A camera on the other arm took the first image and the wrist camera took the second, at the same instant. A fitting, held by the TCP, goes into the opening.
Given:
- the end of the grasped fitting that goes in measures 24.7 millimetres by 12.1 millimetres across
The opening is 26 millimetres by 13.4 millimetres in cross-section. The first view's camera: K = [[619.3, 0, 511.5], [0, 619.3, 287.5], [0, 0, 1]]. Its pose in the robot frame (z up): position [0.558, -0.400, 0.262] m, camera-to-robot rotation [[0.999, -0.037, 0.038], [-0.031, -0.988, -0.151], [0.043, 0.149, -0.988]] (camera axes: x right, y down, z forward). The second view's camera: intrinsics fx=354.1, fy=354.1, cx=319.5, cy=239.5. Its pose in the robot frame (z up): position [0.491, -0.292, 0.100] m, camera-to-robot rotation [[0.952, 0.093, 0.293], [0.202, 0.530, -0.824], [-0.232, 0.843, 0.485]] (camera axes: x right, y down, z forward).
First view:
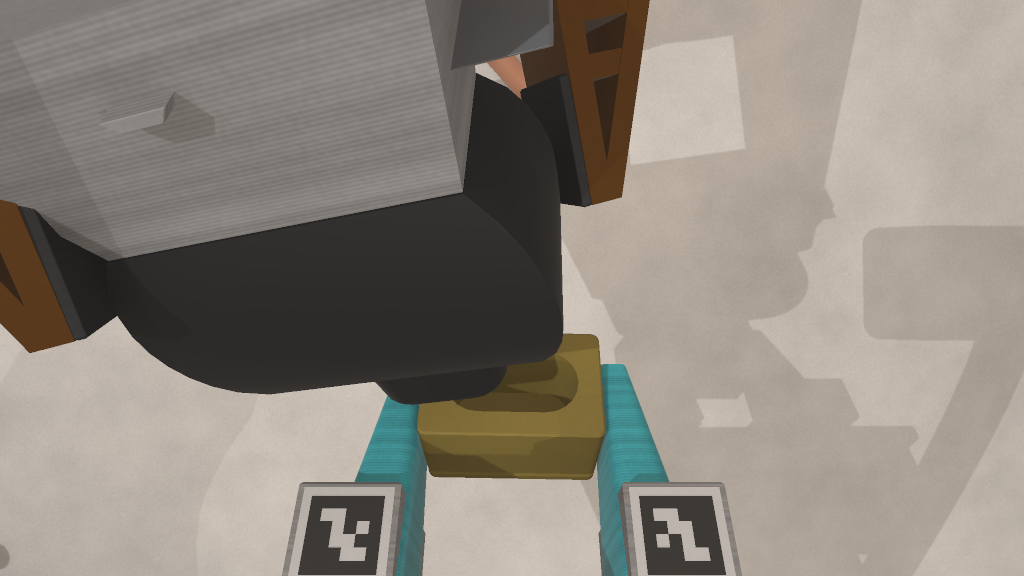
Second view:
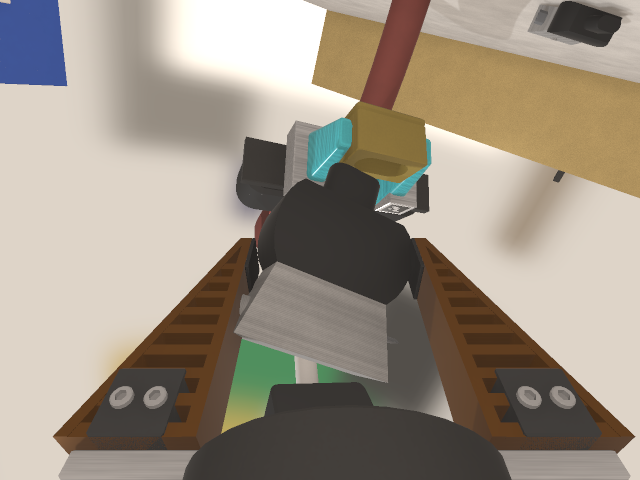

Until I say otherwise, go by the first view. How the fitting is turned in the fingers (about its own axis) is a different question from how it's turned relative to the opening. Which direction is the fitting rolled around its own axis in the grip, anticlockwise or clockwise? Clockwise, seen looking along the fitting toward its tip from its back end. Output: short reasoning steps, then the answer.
Across its tip, its midline runs from (390, 380) to (506, 366)
Square in the fingers, that would run from (391, 401) to (501, 345)
So it's rolled about 24° clockwise
Final answer: Clockwise
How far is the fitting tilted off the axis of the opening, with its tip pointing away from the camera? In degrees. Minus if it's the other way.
-2
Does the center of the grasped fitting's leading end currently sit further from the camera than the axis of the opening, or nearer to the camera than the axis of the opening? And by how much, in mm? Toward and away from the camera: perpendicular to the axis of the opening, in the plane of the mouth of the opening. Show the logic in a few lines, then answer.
The first view: tip at (446, 373), opening at (512, 380)
The second view: tip at (355, 176), opening at (381, 167)
Let g be the gap along the axis, d the offset away from the first view's camera, and s the offset to the right in the first view
s ≈ -12.4 mm
In the first view it looks 1.2 mm out along the axis: 0.48 g + 0.87 d + 0.09 s = 1.2
In the second view it looks 3.1 mm out along the axis: 0.9 g - 0.4 d + 0.19 s = 3.1
Solving: g = 5.8 mm, d = -0.5 mm
Final answer: 0.5 mm nearer
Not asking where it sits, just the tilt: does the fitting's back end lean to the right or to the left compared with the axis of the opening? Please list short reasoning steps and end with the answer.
Tip at (446, 373)
50 mm back along its center line: (305, 181)
If it were straight, that would be at (413, 172)
The difference has a component of 112.1 px to the left
At about 8.13 px/mm, that's 112.1 / 8.13 = 13.8 mm
Its back end leans asin(13.8 / 50) = 16° that way, so its tip points to the right
Final answer: Left
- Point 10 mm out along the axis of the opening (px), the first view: (512, 353)
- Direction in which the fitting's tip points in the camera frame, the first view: [0.28, 0.59, 0.76]
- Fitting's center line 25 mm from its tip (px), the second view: (340, 225)
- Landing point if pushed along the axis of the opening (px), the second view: (355, 164)
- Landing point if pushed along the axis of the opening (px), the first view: (449, 388)
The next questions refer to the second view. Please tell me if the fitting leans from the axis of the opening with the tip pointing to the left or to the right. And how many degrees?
14° right
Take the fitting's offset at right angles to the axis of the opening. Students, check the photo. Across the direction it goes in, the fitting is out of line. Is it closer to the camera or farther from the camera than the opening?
Closer
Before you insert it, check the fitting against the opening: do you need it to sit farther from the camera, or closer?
Farther
